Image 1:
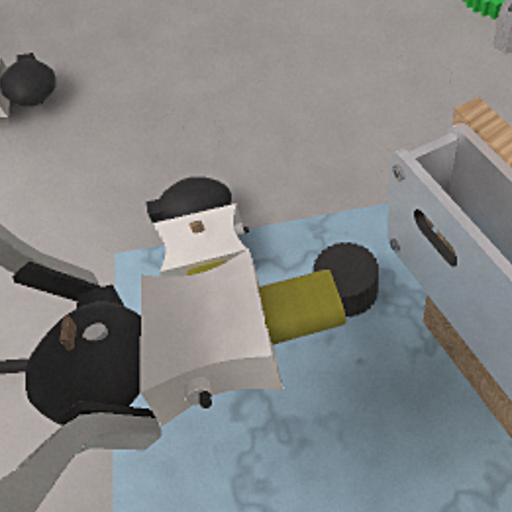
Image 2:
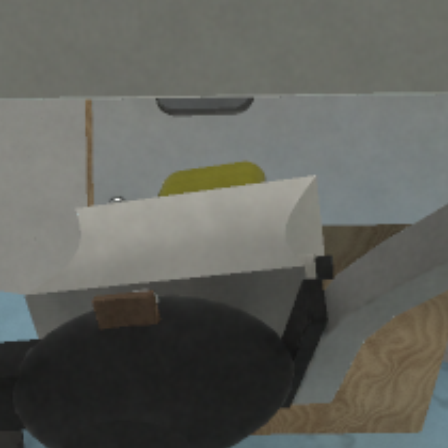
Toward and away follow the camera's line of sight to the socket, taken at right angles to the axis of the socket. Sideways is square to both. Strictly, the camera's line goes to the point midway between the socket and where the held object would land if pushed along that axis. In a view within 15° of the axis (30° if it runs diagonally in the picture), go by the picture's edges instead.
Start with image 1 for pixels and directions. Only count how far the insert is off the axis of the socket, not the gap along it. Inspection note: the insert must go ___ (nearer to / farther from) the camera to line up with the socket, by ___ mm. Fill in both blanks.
Nearer to, 5.8 mm
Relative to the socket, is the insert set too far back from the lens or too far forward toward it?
Too far back from the lens, 5.8 mm.
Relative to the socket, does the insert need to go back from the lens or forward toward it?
Forward toward the lens, 5.8 mm.
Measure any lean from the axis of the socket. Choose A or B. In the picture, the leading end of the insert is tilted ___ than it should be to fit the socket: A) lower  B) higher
A
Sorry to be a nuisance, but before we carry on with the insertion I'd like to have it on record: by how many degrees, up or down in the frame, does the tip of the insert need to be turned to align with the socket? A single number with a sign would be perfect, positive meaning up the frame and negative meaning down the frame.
+12°
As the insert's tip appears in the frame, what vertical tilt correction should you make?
Tip tilted up
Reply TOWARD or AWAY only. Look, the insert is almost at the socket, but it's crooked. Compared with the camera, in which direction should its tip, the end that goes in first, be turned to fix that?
AWAY
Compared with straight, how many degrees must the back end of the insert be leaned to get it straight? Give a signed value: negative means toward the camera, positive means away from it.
-7°
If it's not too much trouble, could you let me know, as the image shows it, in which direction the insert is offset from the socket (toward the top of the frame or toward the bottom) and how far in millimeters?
Toward the bottom of the frame, 1.8 mm
